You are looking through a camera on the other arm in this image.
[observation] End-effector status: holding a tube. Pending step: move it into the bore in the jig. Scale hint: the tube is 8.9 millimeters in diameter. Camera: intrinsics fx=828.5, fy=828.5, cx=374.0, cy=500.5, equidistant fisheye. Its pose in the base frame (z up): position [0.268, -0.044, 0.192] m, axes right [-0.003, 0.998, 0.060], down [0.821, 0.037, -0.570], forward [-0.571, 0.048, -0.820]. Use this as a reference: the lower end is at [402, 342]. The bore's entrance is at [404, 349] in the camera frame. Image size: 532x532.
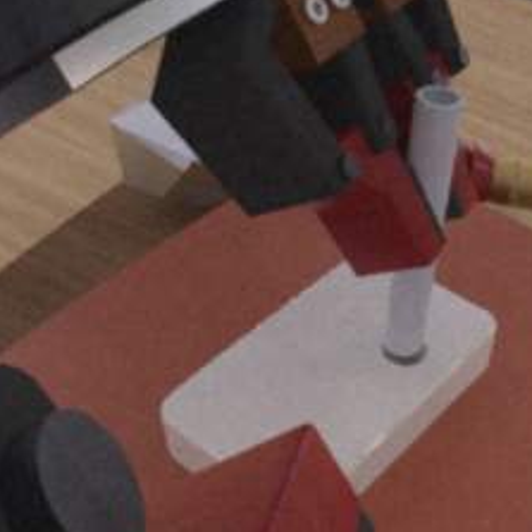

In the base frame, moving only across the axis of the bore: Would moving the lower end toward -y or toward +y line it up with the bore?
+y
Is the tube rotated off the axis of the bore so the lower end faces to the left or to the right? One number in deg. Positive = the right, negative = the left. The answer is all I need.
-1.3
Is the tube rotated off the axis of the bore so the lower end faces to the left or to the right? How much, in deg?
left, 1.3°
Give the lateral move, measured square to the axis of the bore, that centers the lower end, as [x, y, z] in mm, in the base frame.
[-2.9, 0.9, 0.0]
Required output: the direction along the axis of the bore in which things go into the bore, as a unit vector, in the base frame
[0.00, 0.00, -1.00]
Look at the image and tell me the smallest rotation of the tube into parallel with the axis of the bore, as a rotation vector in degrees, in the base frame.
[1, -1, 0]
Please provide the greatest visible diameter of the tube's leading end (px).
38 px
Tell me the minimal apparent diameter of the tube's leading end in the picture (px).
26 px
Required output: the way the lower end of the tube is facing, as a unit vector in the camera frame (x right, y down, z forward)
[-0.08, 0.56, 0.82]
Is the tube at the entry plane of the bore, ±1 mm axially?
no
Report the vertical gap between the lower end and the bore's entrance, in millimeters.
5 mm
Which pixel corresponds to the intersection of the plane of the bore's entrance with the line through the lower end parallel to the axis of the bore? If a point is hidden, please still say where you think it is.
[400, 357]
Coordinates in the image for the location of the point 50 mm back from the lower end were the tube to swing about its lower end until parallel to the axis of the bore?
[424, 160]
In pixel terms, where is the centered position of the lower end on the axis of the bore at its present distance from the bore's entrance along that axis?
[406, 334]
